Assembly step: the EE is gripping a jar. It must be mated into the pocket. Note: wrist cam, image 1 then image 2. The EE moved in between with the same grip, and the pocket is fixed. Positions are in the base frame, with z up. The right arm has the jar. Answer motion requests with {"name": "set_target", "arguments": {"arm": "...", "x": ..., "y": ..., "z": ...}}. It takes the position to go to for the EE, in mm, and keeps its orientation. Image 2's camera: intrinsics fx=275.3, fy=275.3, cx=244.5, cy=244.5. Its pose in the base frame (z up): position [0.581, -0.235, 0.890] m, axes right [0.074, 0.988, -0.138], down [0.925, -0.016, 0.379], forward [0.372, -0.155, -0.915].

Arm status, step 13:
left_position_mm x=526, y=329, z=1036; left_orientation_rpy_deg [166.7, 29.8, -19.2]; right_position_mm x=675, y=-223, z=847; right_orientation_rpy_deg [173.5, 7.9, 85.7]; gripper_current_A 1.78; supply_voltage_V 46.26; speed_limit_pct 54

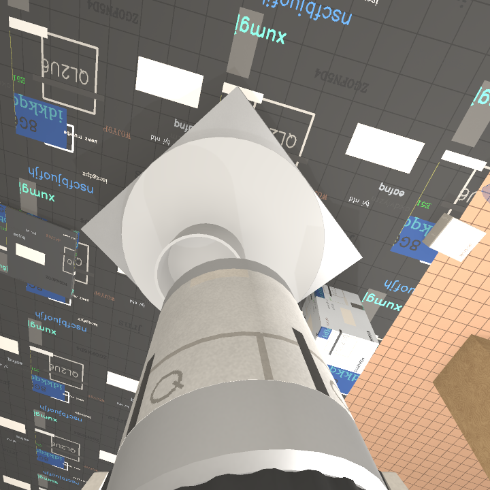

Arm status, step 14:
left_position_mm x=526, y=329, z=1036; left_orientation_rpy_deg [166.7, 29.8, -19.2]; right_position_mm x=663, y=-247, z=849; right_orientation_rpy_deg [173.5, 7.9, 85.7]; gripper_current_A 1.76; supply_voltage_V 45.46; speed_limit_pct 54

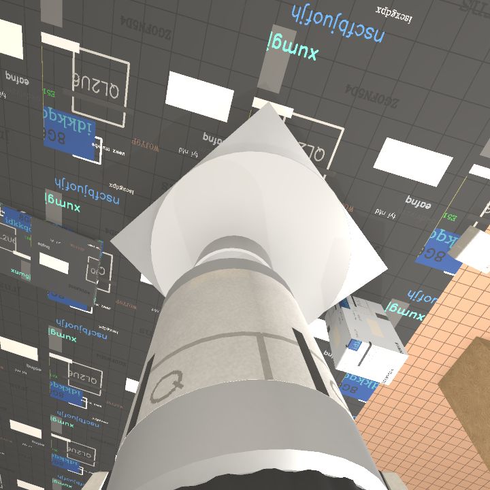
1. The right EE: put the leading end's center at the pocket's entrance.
{"name": "set_target", "arguments": {"arm": "right", "x": 695, "y": -262, "z": 775}}
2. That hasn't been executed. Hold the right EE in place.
{"name": "set_target", "arguments": {"arm": "right", "x": 663, "y": -247, "z": 849}}
